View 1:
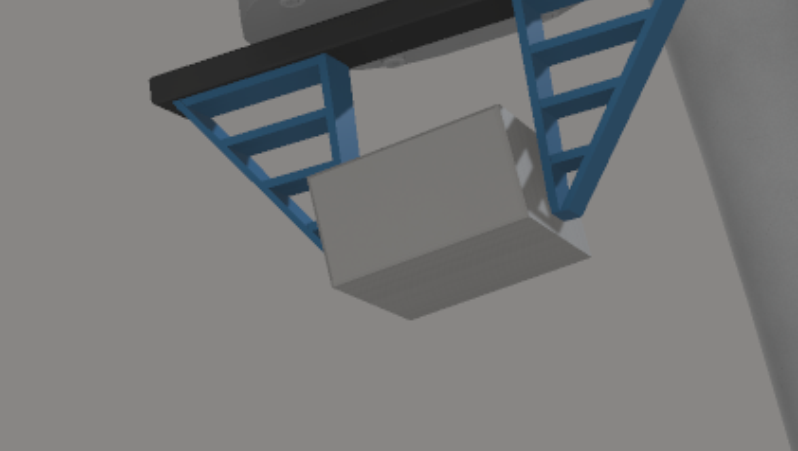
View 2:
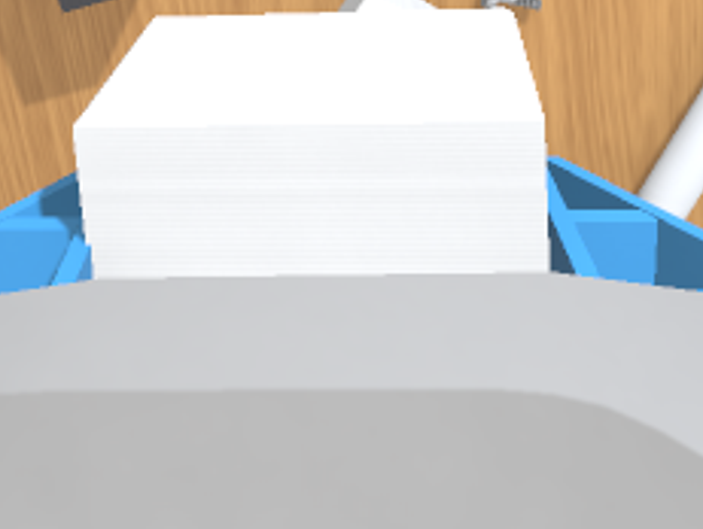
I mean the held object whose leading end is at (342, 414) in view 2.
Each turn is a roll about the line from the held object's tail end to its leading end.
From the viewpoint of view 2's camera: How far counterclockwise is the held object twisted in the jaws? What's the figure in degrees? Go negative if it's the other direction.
-5.9
